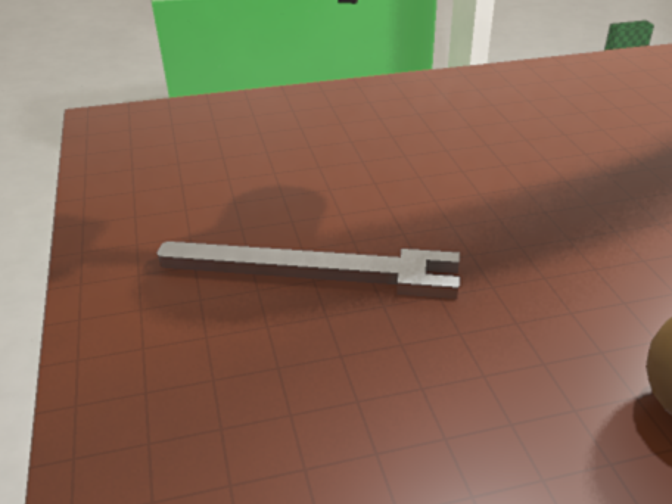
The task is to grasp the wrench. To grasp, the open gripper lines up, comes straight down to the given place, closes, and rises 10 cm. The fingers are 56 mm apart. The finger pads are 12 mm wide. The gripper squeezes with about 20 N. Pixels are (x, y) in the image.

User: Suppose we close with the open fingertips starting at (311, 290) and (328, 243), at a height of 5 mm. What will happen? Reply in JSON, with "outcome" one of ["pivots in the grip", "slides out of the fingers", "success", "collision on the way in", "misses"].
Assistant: {"outcome": "success"}
